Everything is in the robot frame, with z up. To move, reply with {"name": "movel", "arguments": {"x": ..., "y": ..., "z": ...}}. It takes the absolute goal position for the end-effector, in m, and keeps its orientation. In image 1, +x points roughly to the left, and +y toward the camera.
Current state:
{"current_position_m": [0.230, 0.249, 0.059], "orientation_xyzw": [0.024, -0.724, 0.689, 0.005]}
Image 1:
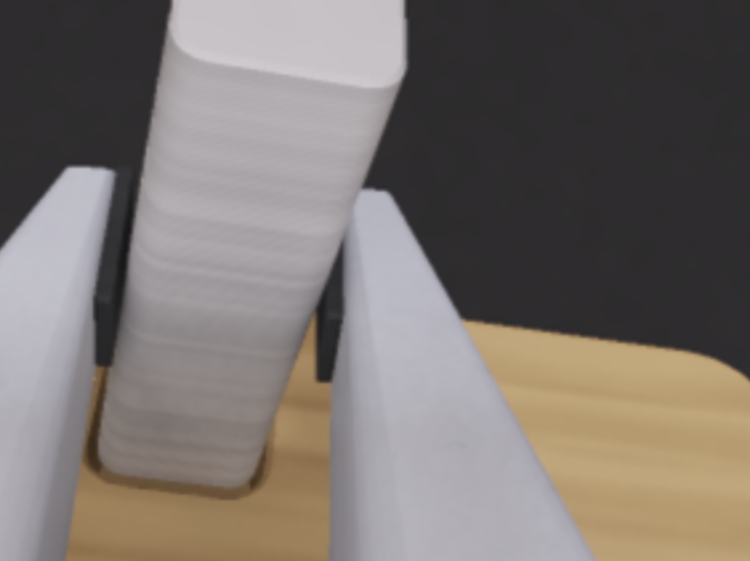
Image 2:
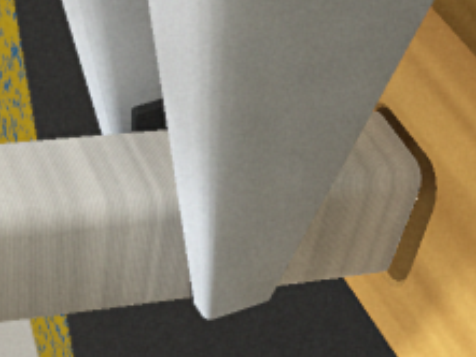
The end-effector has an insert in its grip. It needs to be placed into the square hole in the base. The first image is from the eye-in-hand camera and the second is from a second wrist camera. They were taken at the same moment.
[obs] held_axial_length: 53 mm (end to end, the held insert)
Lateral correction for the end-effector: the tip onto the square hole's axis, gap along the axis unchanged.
{"name": "movel", "arguments": {"x": 0.230, "y": 0.248, "z": 0.059}}

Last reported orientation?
[0.024, -0.724, 0.689, 0.005]
